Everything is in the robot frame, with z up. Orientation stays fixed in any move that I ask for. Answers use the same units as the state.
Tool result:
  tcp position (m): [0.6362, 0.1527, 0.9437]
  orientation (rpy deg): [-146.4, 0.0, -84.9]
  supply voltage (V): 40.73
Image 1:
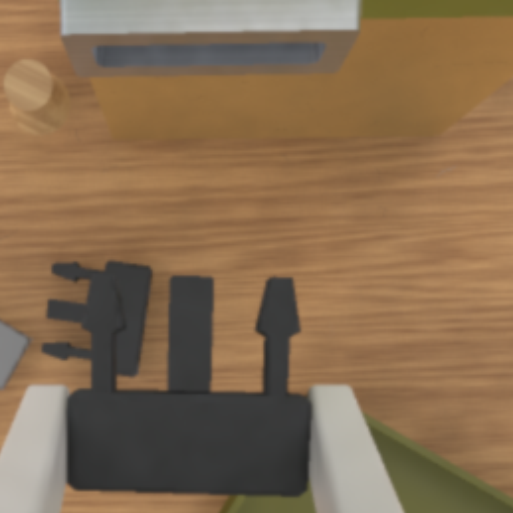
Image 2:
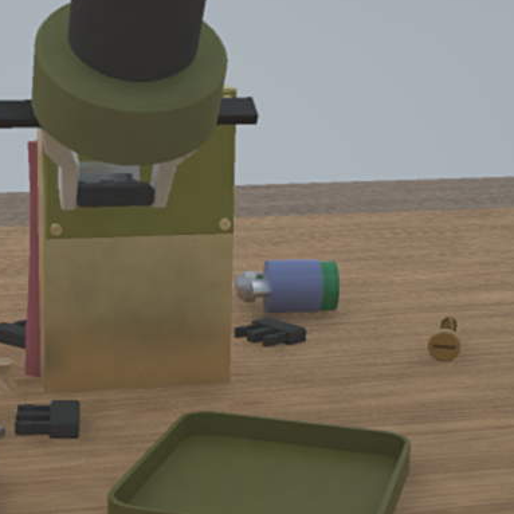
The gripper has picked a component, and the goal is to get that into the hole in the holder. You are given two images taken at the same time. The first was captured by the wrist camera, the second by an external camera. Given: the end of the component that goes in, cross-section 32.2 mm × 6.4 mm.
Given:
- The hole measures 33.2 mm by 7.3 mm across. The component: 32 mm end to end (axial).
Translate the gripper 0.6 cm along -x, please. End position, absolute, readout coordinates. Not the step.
[0.6302, 0.1527, 0.9437]
